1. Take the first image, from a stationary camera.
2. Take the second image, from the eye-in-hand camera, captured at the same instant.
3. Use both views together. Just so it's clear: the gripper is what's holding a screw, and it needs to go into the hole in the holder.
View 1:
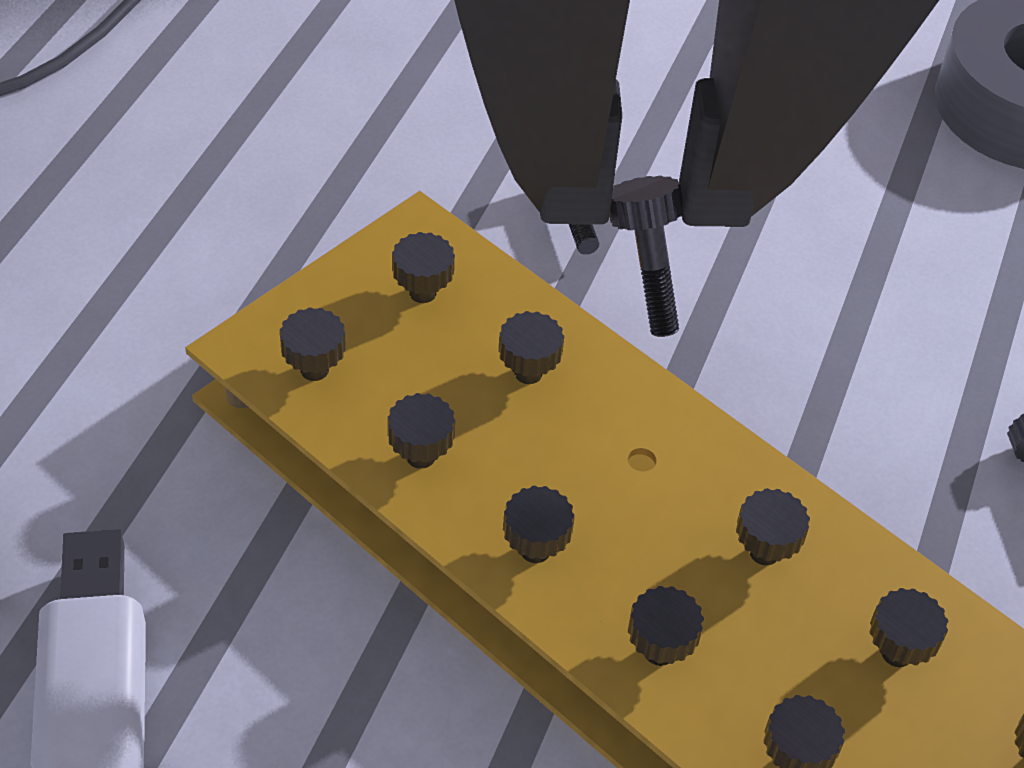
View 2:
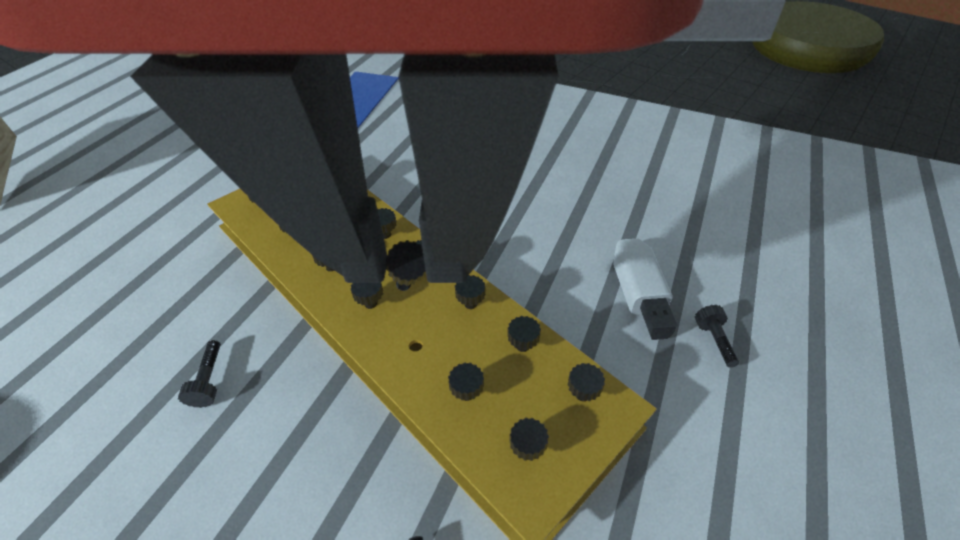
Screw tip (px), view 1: (665, 331)
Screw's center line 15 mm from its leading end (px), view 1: (648, 226)
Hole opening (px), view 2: (415, 345)
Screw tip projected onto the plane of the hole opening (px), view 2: (415, 345)
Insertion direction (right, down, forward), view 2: [0.00, 0.67, 0.74]
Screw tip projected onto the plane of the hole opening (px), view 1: (641, 459)
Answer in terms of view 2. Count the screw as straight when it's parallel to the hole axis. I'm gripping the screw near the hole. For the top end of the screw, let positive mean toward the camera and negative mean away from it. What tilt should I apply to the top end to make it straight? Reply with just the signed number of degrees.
-28
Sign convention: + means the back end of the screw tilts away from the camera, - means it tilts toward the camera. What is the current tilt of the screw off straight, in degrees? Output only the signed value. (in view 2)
-28
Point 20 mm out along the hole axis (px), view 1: (657, 371)
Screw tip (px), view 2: (403, 283)
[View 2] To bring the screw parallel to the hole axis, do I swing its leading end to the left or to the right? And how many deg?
5° right
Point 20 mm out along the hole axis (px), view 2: (407, 303)
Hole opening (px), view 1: (642, 459)
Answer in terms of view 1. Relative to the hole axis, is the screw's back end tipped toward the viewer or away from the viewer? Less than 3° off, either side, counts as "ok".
Away
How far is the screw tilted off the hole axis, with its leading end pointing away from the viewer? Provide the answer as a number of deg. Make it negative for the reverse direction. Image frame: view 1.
-23
